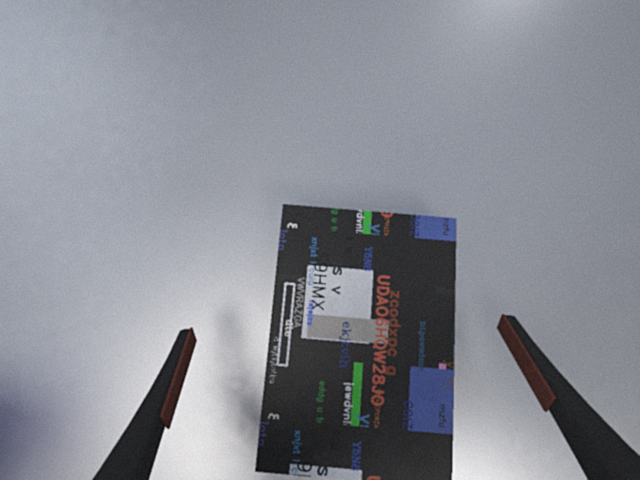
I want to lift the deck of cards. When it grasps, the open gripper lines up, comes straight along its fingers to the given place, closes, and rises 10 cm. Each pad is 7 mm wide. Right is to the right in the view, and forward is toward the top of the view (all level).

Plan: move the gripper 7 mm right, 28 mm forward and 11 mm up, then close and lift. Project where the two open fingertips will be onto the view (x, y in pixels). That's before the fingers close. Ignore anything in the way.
(209, 246) and (528, 234)

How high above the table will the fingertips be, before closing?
37 mm

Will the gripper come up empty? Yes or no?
Yes
